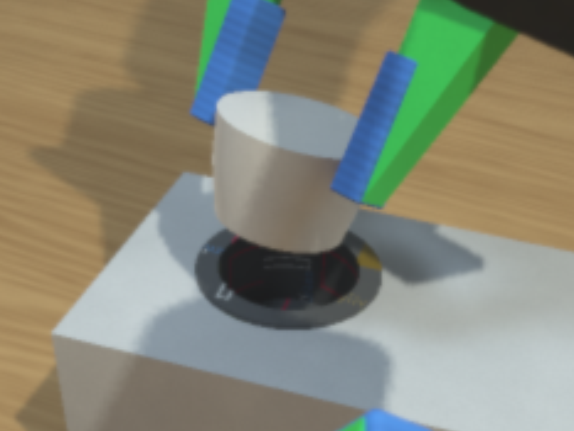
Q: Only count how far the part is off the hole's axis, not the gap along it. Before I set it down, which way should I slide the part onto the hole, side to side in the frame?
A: Right
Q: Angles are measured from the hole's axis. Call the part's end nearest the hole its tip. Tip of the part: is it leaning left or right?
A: Left.
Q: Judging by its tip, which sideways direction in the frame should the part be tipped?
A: Right
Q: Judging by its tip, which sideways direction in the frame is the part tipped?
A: Left
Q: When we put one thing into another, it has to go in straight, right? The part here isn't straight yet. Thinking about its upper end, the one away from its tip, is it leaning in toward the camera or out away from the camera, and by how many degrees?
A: Out away from the camera, 9 degrees.
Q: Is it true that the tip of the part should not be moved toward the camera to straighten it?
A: Yes
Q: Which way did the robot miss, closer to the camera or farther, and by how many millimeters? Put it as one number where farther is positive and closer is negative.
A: -8.1 mm
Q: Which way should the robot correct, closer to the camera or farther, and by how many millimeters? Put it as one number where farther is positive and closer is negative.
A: +8.1 mm
